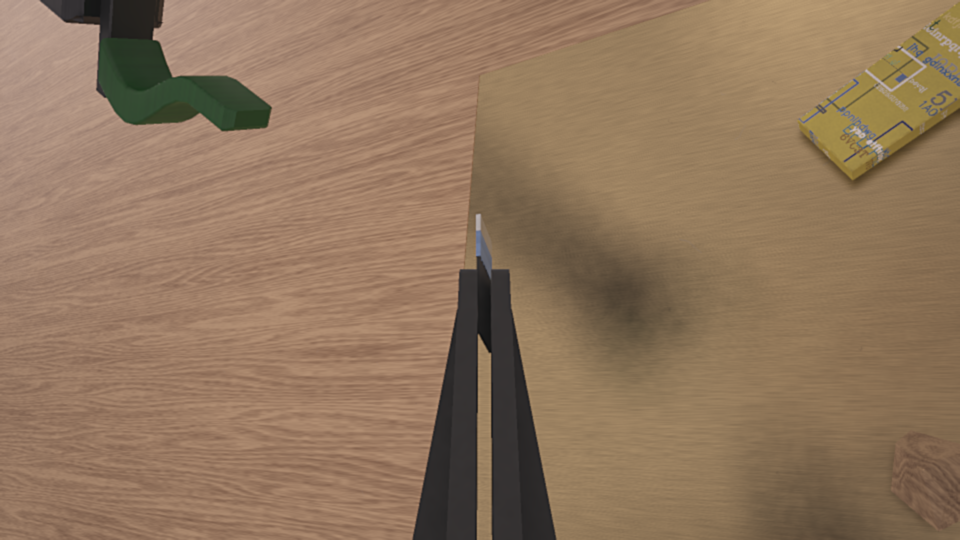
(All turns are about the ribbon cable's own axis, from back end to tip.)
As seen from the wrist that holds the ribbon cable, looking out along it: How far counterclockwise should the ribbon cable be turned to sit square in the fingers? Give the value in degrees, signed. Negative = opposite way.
-14
